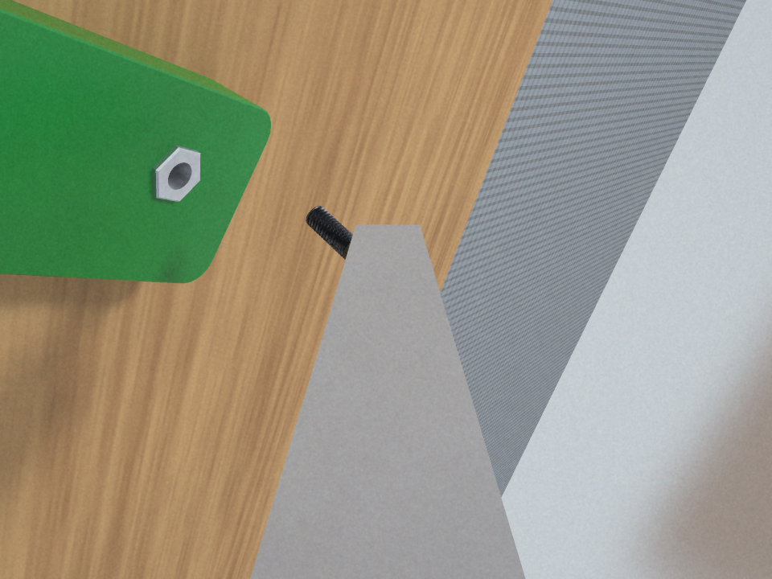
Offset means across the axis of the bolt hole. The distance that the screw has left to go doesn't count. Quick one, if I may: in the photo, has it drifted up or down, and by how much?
Up, 8.4 mm

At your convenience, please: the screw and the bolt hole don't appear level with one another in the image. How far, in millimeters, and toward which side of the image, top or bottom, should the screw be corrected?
Toward the bottom, 8.4 mm

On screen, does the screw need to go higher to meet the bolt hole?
No

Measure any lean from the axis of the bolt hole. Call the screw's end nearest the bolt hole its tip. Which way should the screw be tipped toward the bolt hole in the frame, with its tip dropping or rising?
dropping

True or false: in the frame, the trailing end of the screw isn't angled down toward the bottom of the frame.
False

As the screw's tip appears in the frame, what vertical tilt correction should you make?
Tip tilted down

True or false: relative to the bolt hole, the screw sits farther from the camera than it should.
True

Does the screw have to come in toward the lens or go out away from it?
in

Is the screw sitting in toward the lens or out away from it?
out
